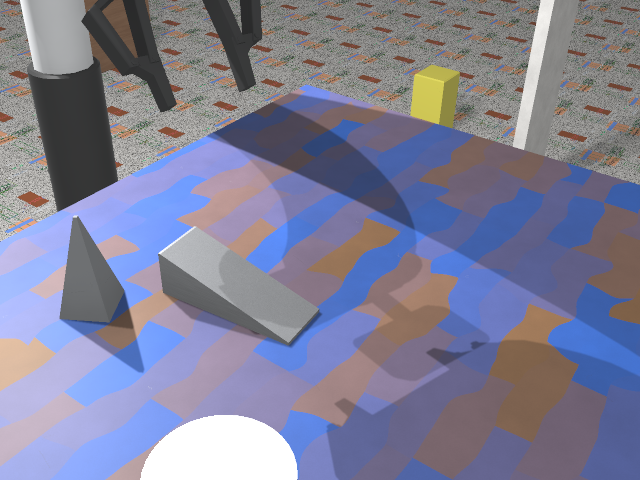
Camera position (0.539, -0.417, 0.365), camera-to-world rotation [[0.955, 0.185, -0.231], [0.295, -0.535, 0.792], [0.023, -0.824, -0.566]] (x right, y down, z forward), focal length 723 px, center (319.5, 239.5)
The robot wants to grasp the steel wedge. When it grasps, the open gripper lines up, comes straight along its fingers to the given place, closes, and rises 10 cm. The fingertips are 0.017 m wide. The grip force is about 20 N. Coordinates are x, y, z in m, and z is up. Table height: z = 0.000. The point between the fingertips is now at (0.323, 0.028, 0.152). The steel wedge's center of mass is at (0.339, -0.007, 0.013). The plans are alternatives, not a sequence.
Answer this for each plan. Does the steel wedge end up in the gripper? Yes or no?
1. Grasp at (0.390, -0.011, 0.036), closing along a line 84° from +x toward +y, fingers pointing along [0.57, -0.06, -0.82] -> No
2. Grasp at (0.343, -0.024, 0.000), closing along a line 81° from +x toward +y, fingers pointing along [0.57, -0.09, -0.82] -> No
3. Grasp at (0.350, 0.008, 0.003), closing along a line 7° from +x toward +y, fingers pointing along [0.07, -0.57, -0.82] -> No
